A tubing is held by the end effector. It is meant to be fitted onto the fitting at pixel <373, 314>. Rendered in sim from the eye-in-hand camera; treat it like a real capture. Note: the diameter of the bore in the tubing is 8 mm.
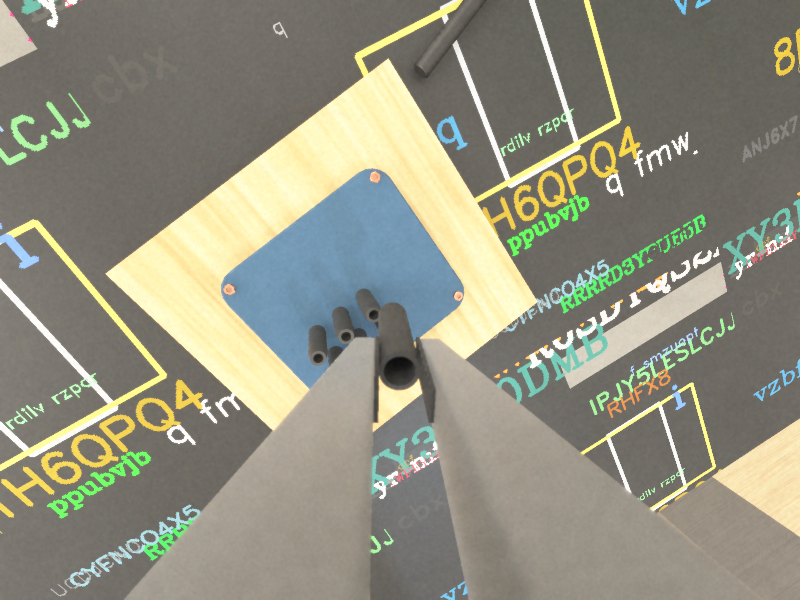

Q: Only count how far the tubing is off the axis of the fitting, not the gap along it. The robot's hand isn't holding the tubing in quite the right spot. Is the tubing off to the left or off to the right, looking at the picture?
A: It's off to the right.
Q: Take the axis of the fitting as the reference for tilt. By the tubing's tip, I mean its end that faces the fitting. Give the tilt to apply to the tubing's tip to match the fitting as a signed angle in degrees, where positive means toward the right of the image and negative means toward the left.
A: -9°
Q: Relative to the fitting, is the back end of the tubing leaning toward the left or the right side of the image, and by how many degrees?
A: Toward the left side, 9 degrees
